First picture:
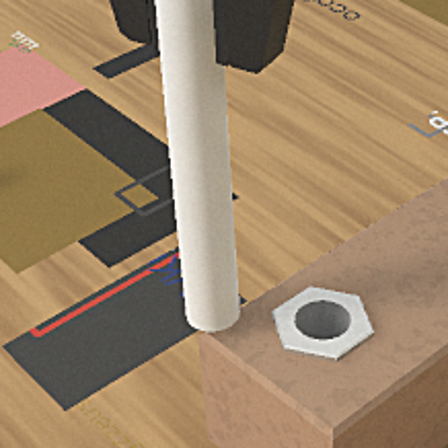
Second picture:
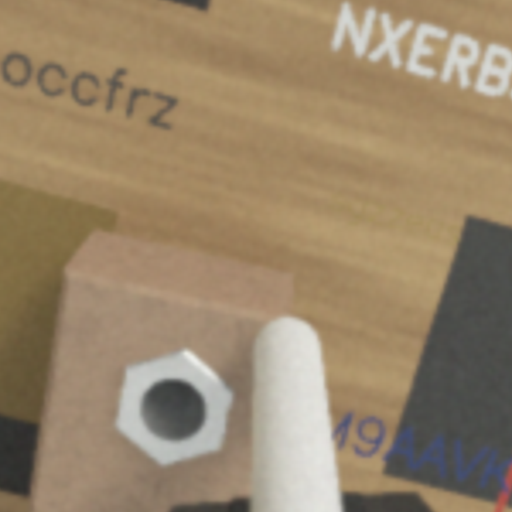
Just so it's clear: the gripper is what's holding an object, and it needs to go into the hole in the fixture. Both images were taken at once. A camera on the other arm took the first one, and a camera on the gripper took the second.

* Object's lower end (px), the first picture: [213, 313]
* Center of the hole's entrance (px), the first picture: [322, 319]
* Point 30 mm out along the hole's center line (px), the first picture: [325, 192]
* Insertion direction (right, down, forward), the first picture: [-0.03, 0.61, 0.79]
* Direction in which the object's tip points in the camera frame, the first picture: [-0.01, 0.64, 0.77]
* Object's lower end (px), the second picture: [286, 349]
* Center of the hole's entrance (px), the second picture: [173, 410]
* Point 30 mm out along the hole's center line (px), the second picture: [151, 484]
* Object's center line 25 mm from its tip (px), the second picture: [290, 406]
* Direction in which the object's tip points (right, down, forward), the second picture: [-0.01, -0.42, 0.91]
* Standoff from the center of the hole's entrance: 0.3 mm
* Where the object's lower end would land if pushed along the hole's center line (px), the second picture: [286, 348]
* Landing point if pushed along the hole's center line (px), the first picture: [213, 314]
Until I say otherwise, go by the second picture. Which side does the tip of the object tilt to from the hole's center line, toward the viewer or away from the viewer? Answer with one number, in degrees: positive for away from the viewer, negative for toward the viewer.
-1
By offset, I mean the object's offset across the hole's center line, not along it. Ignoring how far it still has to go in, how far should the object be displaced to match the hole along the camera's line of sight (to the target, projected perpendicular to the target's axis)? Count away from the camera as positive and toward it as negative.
+13.2 mm
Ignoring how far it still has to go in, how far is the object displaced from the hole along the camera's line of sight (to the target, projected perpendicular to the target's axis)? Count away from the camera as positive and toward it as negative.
-13.2 mm
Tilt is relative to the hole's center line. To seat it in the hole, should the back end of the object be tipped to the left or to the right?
left
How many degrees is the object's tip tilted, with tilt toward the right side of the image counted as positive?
-2°
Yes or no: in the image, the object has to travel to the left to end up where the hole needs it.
Yes
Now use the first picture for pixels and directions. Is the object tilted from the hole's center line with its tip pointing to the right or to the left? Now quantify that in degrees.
Right, 1°
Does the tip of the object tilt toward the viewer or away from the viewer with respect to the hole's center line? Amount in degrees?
Toward, 2°
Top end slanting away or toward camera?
away
